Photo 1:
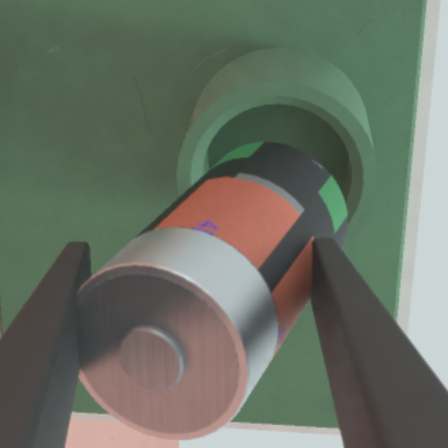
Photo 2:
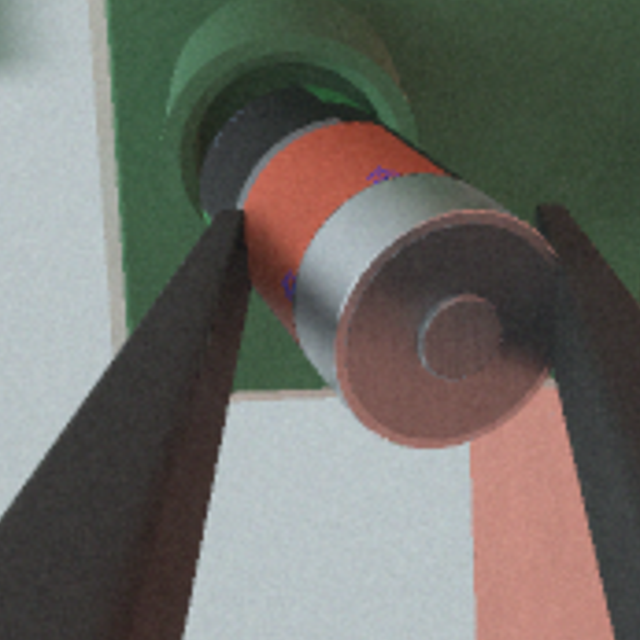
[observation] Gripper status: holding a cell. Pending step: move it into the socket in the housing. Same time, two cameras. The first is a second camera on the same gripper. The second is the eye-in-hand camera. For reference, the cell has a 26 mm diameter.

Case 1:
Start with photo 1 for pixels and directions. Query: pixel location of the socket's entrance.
(276, 179)

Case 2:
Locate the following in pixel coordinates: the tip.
(274, 213)

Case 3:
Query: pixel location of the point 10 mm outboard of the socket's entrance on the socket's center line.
(275, 199)

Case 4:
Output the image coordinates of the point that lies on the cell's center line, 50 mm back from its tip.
(153, 355)

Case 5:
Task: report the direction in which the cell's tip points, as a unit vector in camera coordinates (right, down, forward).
[0.37, -0.37, 0.85]

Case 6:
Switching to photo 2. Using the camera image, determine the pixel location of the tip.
(294, 180)

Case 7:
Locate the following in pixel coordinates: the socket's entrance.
(291, 158)

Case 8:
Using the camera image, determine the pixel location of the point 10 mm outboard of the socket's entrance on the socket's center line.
(294, 183)

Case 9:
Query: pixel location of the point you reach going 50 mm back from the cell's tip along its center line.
(456, 334)

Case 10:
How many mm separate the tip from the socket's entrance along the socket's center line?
12.6 mm

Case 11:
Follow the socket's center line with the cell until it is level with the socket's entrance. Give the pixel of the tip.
(291, 148)

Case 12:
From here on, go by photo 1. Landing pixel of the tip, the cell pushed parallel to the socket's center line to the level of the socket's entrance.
(275, 187)

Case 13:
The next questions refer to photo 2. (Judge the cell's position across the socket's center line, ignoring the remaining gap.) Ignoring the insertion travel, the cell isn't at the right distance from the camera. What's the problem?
It's too close to the camera.

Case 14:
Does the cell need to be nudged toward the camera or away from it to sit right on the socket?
Away from it

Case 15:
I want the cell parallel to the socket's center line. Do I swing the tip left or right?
right

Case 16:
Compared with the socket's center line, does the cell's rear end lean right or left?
right

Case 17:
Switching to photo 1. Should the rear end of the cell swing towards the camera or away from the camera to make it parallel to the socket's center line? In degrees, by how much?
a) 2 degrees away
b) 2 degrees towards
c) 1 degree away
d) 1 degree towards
b

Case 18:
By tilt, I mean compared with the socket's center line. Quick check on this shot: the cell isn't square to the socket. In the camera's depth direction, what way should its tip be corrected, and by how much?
Away from the camera, 2°
